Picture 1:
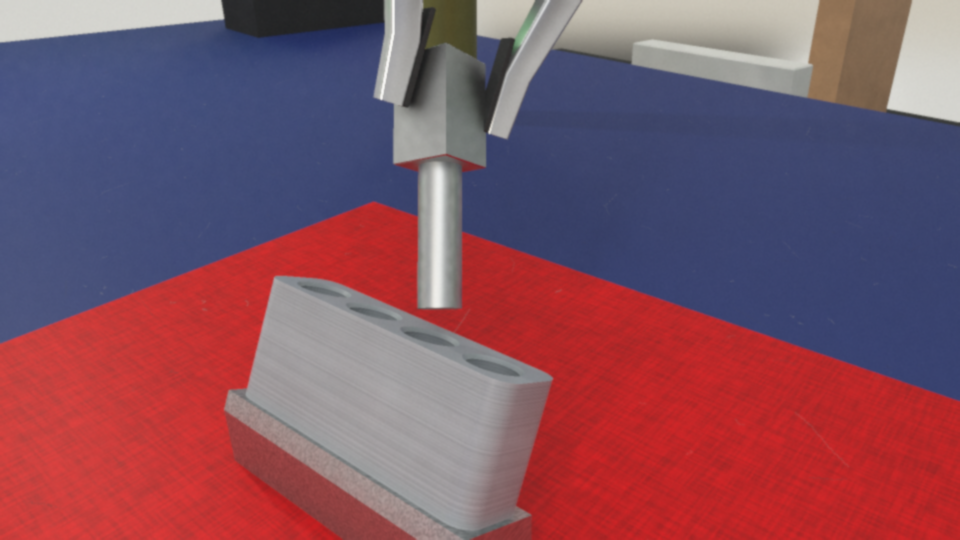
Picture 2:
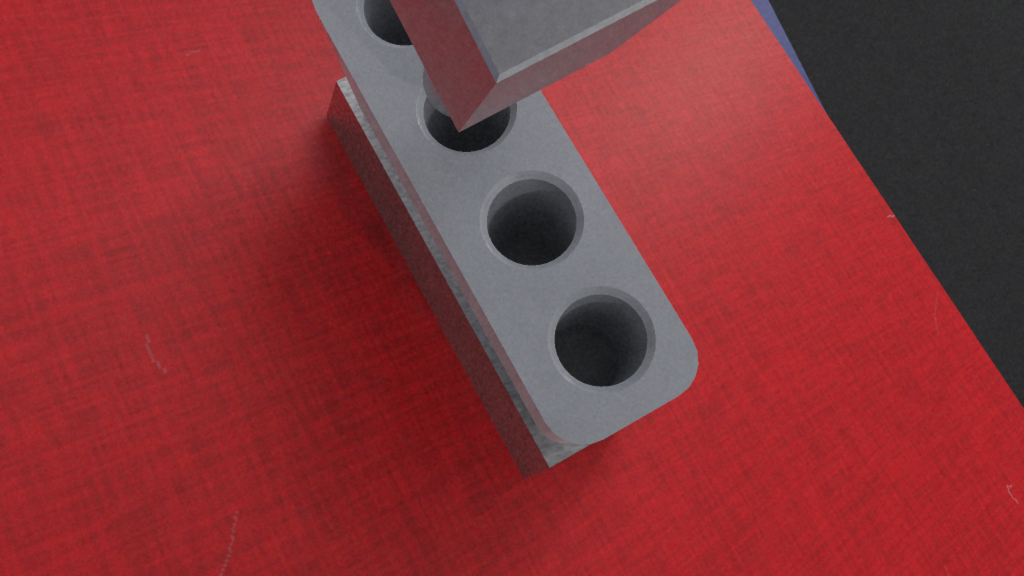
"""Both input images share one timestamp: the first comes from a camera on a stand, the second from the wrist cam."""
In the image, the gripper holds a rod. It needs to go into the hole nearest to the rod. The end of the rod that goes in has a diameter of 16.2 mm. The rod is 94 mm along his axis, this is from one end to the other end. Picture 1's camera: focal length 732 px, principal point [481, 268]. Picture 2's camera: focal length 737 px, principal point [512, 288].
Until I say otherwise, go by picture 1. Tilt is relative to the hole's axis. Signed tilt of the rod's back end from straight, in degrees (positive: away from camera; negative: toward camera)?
+13°
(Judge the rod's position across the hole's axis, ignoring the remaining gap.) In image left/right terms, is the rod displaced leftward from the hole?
No
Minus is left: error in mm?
0.8 mm
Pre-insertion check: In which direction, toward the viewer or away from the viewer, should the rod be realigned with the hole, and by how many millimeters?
Away from the viewer, 0.9 mm
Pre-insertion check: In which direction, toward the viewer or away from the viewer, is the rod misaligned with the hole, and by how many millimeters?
Toward the viewer, 0.9 mm
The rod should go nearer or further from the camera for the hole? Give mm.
Further, 0.9 mm.
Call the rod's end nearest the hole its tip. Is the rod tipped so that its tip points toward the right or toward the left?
Its tip points toward the right.
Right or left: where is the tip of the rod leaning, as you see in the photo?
right
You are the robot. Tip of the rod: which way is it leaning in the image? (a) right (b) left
a
